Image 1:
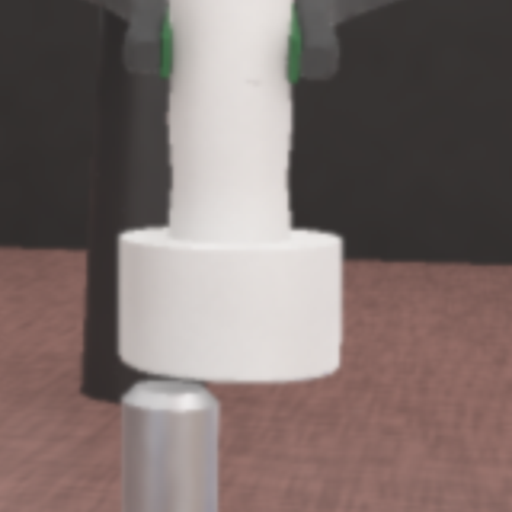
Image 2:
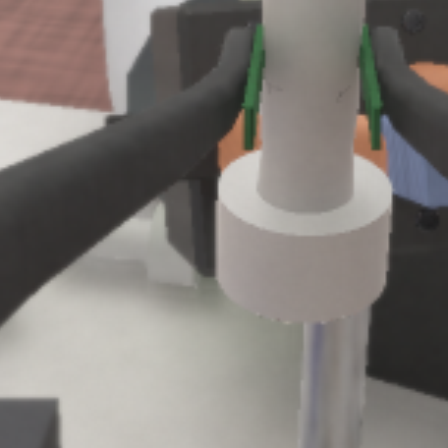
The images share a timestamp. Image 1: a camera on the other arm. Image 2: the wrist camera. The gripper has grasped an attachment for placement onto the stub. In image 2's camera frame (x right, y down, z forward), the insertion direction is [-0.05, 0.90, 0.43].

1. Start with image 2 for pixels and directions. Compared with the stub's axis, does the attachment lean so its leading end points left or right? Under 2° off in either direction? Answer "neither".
neither
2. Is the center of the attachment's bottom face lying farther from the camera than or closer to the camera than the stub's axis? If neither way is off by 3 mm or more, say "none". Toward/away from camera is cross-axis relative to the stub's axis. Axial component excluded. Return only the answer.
closer
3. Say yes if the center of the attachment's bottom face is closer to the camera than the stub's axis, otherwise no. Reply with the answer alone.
yes
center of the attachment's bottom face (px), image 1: [228, 361]
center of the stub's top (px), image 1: [170, 387]
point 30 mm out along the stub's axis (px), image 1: [170, 56]
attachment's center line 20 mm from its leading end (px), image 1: [229, 155]
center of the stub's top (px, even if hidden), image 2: [342, 231]
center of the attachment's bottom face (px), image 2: [301, 273]
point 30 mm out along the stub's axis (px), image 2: [355, 17]
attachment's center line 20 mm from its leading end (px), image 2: [308, 128]
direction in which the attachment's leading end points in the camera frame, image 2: [-0.05, 0.90, 0.42]
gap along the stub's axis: 1 mm
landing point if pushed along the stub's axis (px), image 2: [301, 278]
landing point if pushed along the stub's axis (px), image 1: [228, 367]
